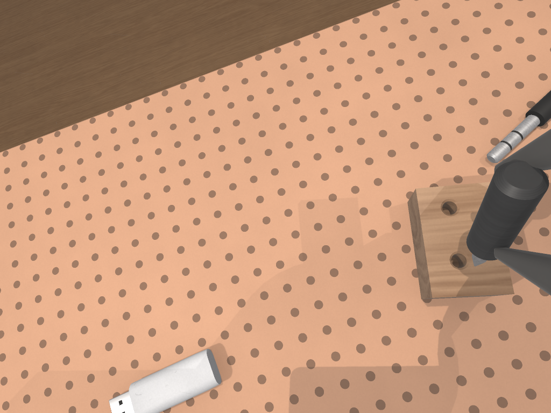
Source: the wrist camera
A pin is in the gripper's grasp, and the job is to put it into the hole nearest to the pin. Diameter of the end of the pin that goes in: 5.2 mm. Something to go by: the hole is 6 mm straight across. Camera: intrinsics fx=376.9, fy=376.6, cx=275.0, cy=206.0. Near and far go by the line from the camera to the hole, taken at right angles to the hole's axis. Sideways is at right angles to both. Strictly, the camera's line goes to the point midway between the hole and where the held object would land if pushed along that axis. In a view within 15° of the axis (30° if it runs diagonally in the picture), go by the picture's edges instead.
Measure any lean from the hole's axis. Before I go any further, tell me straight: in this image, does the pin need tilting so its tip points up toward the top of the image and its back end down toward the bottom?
Yes

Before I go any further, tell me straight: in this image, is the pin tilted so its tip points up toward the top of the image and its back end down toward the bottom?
No

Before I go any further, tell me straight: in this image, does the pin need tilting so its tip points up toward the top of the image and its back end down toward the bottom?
Yes

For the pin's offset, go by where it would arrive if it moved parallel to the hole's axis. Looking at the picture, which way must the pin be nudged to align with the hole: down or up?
Up

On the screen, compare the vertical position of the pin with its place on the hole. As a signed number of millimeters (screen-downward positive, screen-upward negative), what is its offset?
+3.9 mm

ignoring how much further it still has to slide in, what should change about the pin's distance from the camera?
make it closer

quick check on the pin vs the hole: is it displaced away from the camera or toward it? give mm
away from the camera, 1.9 mm

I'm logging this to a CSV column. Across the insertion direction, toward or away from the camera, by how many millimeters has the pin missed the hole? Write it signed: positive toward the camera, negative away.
-1.9
